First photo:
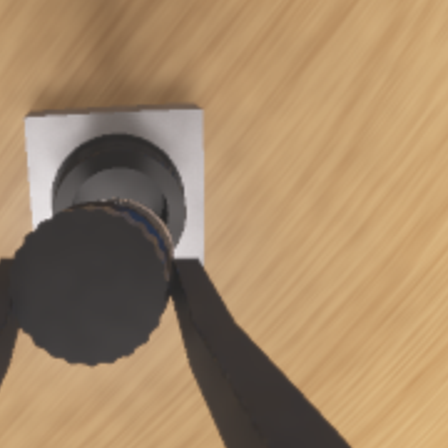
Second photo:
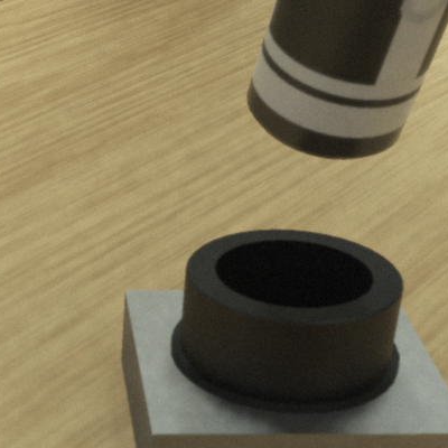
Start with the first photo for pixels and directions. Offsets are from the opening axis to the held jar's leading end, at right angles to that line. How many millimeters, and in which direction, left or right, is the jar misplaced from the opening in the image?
1.5 mm, left
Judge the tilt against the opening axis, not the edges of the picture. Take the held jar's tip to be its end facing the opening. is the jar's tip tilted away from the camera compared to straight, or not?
yes
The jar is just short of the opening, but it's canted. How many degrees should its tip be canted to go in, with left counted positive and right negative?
+6°
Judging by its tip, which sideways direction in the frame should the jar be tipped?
Left
